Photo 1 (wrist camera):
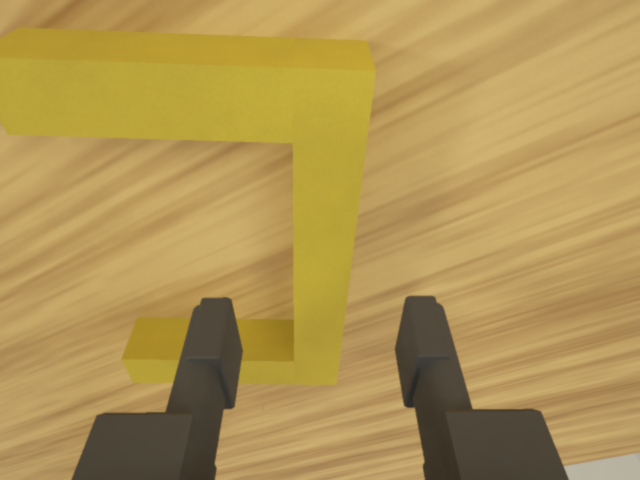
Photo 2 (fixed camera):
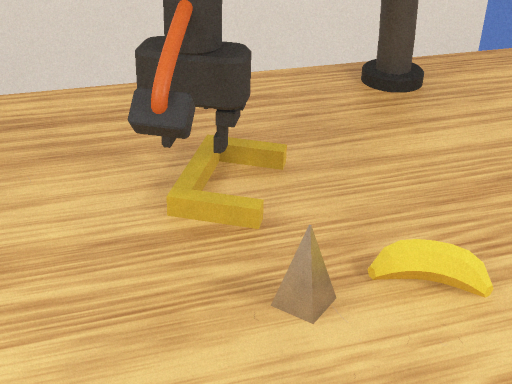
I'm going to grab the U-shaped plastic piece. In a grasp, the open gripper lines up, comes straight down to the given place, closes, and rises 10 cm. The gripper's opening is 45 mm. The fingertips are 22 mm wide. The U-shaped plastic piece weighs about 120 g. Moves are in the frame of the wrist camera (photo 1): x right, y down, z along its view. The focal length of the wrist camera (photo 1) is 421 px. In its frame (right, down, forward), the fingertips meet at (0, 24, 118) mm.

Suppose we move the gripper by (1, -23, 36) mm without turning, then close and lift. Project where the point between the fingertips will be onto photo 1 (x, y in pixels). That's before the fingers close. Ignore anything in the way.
(322, 241)

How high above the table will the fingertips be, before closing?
10 mm

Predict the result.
It's held firmly, and lifts cleanly.

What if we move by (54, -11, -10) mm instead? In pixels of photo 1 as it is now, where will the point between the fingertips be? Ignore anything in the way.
(532, 290)

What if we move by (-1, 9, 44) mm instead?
(317, 325)
